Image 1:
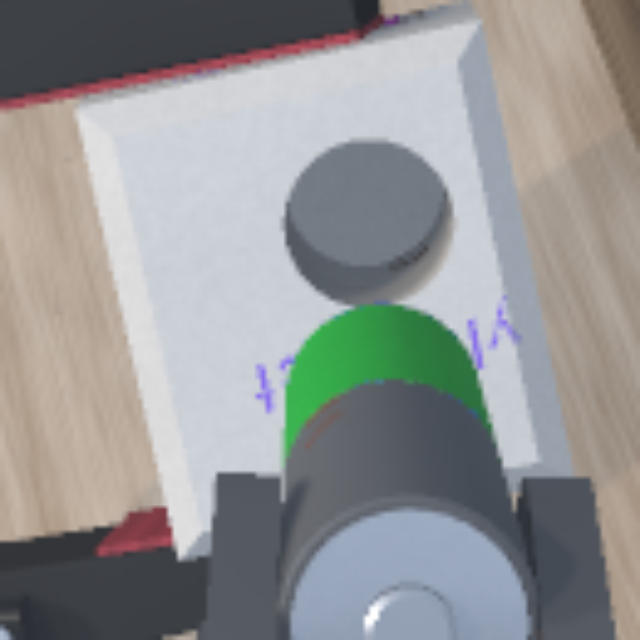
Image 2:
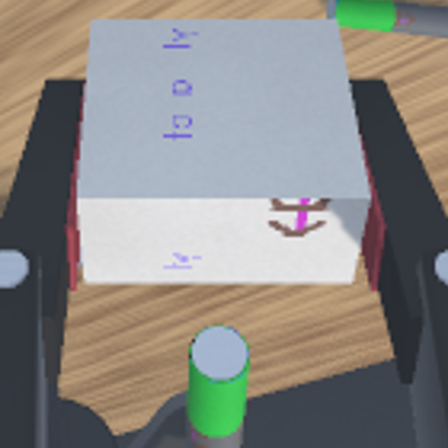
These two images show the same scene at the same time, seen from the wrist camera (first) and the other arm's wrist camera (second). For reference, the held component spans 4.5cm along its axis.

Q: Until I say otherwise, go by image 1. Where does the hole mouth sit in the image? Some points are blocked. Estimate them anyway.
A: (369, 224)
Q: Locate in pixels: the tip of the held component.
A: (382, 398)
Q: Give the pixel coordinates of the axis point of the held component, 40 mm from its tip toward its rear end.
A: (406, 598)
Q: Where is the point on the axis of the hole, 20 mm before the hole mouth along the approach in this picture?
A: (375, 272)
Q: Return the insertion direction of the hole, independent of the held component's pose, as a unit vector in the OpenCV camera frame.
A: [0.03, -0.19, 0.98]
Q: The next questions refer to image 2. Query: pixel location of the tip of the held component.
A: (219, 352)
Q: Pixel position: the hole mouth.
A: (246, 173)
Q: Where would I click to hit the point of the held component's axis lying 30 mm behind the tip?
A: (214, 431)
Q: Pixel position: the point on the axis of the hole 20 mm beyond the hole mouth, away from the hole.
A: (239, 255)
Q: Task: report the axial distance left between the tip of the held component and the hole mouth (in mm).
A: 48.3 mm
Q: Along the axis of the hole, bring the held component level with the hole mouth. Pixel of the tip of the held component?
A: (231, 177)
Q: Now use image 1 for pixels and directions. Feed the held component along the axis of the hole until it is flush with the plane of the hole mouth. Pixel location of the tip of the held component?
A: (365, 254)
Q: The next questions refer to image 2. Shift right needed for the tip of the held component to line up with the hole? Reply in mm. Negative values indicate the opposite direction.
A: 1.9
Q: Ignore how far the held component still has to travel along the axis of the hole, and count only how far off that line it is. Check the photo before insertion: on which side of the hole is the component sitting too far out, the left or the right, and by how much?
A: The left, 1.9 mm
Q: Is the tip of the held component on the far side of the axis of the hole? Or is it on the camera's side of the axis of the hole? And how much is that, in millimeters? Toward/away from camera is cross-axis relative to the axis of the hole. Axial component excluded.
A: camera's side, 0.9 mm
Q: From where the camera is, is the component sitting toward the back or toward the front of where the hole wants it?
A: front
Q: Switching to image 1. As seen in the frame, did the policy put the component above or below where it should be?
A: Below
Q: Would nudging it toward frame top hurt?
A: No
